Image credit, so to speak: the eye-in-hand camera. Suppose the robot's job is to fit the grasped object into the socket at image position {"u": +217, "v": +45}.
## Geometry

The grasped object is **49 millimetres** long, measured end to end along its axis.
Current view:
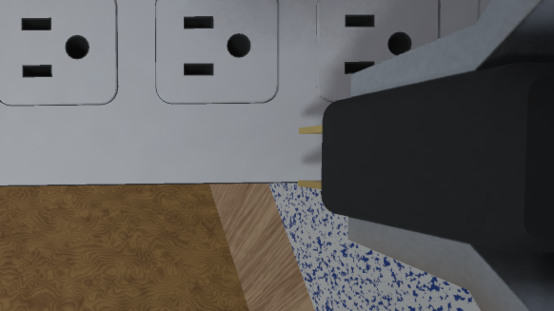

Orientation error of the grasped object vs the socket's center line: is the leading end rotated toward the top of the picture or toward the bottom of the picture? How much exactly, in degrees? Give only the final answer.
0 deg
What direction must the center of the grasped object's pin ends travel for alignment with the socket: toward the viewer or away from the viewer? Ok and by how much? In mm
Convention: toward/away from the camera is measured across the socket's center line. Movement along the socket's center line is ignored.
14.2 mm toward
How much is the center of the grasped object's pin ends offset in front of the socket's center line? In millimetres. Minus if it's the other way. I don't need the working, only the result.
-14.2
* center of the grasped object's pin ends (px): (331, 157)
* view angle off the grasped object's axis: 35 deg
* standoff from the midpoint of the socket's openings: 11.7 mm
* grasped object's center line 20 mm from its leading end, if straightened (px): (403, 157)
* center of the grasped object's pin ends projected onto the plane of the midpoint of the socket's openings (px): (301, 157)
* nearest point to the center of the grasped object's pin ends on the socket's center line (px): (236, 31)
